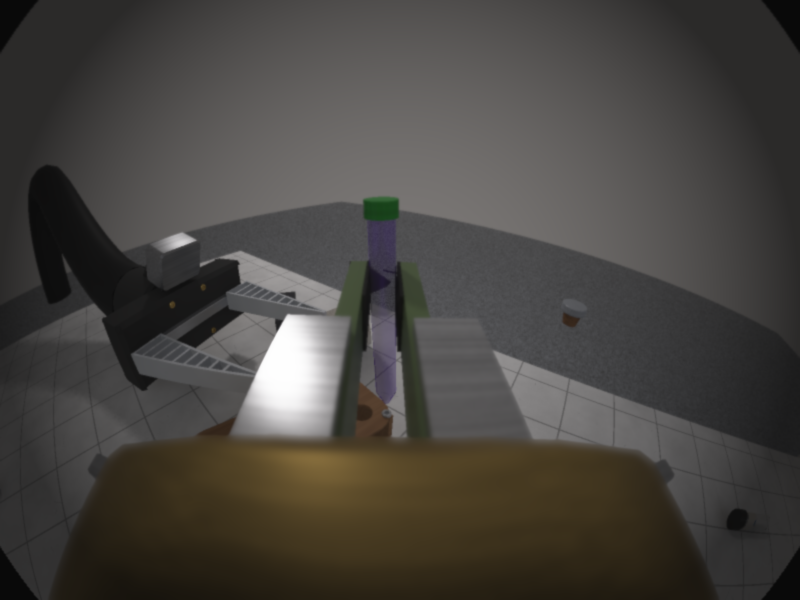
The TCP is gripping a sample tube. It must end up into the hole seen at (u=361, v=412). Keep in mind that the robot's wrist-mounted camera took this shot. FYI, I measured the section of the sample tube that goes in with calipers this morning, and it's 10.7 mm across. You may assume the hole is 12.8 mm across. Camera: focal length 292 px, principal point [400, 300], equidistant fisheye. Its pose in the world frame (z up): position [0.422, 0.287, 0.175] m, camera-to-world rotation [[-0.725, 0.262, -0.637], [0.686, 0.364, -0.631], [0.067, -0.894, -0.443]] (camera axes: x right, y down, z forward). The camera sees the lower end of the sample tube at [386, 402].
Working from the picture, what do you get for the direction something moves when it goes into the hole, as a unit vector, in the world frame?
[0.00, 0.00, -1.00]
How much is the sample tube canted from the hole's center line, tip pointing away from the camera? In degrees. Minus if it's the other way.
1.5
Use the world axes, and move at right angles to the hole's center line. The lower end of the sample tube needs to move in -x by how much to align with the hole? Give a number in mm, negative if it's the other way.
-11
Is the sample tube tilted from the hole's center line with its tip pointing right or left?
Right
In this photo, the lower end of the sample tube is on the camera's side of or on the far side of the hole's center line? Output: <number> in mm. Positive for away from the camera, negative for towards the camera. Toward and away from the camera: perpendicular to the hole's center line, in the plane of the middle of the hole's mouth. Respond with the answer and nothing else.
1
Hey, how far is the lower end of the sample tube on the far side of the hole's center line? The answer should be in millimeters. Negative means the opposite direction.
1
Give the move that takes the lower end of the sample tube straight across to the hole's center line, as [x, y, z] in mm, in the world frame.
[11.0, -8.6, 0.0]
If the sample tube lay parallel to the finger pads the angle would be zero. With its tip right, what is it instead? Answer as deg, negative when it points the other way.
2.5
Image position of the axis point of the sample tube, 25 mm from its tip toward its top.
[385, 368]
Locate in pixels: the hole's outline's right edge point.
[372, 412]
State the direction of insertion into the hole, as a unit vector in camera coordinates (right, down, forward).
[-0.07, 0.89, 0.44]
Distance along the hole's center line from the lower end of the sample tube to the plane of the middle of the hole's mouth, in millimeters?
8 mm
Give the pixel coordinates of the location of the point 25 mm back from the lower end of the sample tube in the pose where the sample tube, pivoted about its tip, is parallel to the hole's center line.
[388, 368]
